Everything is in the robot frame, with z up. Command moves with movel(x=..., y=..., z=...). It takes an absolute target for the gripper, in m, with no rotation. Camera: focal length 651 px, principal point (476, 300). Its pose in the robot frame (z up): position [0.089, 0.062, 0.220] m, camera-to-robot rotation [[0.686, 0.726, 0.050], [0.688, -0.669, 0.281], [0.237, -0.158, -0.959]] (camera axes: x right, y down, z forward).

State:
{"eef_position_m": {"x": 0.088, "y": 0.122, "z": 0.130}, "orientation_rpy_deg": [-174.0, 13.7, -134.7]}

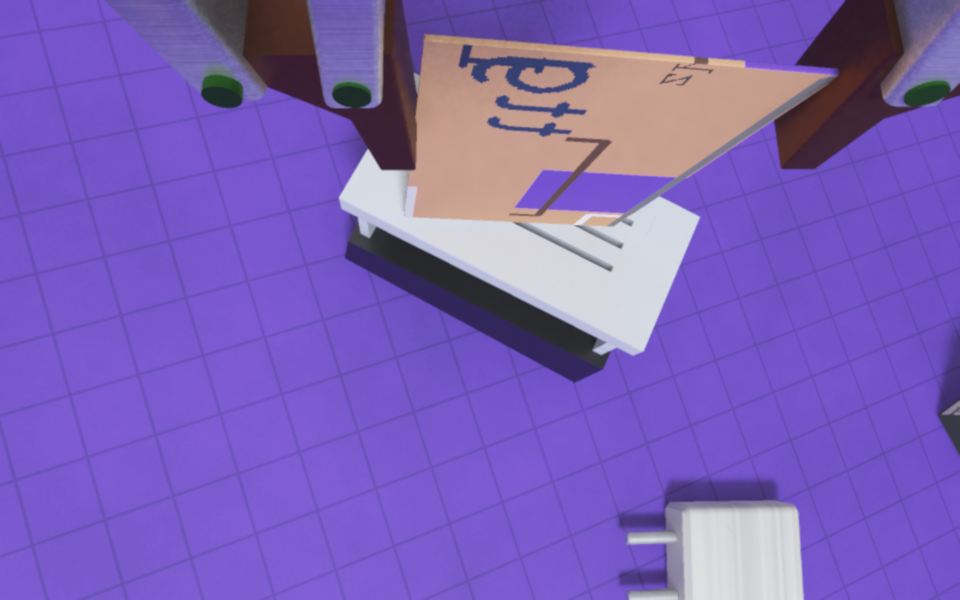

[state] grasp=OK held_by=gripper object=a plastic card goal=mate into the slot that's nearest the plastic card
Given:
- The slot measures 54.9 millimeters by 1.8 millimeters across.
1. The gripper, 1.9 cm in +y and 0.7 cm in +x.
movel(x=0.095, y=0.141, z=0.130)
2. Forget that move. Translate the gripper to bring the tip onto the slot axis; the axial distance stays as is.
movel(x=0.089, y=0.124, z=0.130)
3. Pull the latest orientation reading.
[-174.0, 13.7, -134.7]
